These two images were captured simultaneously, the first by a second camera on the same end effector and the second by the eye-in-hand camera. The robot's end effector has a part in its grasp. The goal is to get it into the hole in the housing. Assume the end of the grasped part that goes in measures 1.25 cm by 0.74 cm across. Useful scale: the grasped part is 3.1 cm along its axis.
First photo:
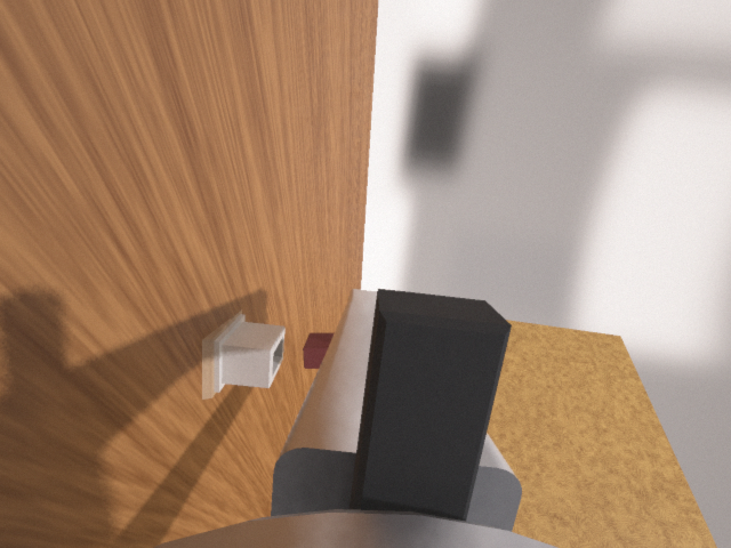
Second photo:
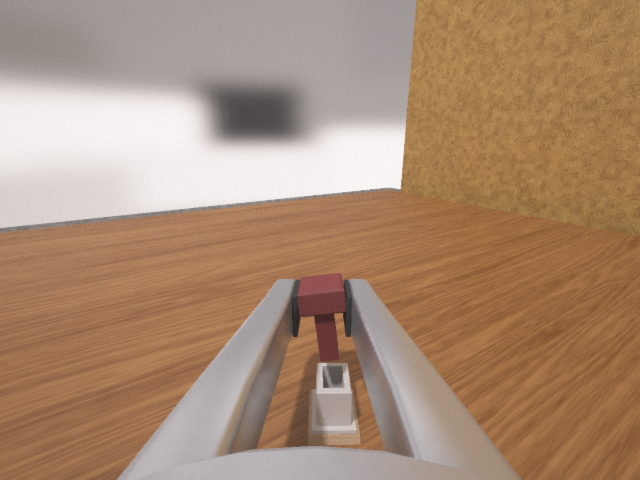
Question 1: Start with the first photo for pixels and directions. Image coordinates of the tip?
[306, 349]

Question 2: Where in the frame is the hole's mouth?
[278, 355]

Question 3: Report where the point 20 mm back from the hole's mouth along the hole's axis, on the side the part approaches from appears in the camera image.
[336, 361]

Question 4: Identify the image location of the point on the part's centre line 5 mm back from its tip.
[320, 349]

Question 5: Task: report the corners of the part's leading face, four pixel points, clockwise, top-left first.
[309, 332], [310, 351], [303, 368], [302, 348]

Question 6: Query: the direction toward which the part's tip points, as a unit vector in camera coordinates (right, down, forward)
[-1.00, 0.00, 0.02]

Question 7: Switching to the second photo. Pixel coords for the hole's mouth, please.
[333, 376]

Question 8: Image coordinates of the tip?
[329, 351]

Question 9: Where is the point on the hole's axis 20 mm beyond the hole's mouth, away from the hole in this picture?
[333, 332]

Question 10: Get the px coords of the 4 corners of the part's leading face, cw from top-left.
[320, 343], [337, 342], [339, 360], [320, 362]

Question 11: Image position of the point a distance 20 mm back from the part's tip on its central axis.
[323, 308]

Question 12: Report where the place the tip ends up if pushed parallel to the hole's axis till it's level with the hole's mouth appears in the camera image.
[329, 371]

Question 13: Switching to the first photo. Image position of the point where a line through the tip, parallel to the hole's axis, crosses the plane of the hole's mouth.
[280, 347]

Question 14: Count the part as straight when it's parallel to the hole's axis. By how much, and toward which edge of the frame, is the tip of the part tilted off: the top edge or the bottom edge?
6° toward the bottom edge

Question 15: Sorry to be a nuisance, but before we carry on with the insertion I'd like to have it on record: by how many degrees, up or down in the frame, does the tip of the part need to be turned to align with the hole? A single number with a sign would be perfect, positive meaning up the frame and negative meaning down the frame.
+6°

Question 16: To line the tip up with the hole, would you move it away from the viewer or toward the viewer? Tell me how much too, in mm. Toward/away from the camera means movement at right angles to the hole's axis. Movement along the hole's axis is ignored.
2 mm toward

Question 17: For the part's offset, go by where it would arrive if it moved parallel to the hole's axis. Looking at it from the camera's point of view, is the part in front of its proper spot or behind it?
behind

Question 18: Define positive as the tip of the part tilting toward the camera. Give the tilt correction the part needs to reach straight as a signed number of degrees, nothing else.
4

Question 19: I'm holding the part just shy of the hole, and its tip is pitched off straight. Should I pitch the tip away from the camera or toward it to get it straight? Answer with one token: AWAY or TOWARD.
TOWARD

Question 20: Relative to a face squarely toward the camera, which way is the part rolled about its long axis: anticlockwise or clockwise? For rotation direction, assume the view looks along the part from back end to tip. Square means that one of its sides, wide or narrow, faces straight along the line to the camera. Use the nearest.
Anticlockwise

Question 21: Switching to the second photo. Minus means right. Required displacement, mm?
-2 mm
